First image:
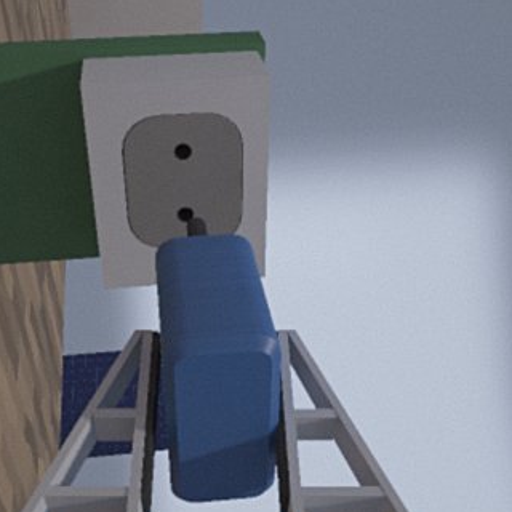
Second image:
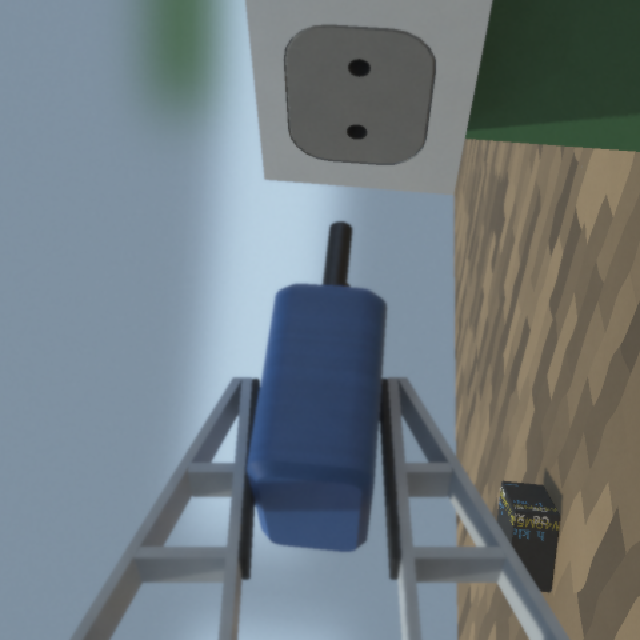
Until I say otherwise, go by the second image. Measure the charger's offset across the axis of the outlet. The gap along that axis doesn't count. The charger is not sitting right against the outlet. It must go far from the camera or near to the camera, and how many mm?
Near to the camera, by 1.2 mm.
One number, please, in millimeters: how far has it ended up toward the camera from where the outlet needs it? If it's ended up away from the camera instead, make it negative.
-1.2 mm
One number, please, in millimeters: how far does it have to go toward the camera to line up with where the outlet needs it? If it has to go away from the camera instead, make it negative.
+1.2 mm
